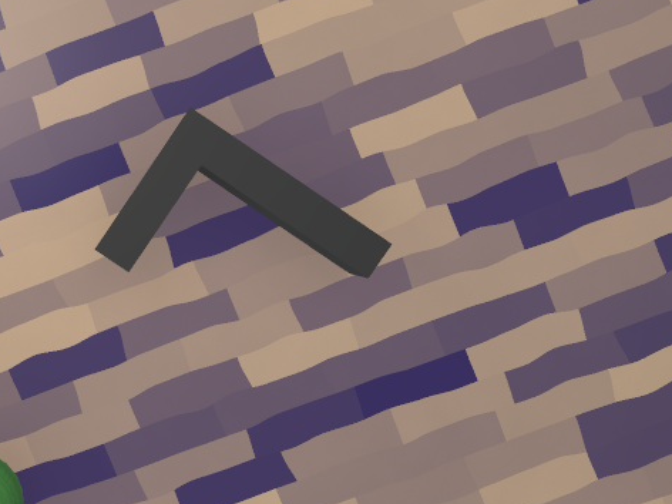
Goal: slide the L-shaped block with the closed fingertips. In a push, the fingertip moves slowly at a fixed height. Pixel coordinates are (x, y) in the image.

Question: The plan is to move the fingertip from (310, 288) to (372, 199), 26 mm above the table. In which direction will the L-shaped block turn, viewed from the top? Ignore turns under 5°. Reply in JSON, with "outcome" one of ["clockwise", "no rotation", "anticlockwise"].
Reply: {"outcome": "anticlockwise"}
